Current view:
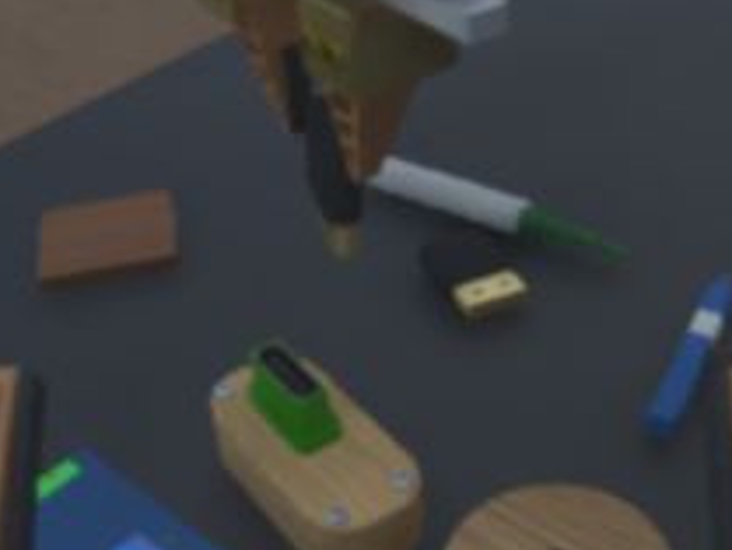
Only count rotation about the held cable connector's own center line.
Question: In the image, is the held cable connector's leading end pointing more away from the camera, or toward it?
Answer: away

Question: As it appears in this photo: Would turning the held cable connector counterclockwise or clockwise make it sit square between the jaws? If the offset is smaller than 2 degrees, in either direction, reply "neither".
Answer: counterclockwise
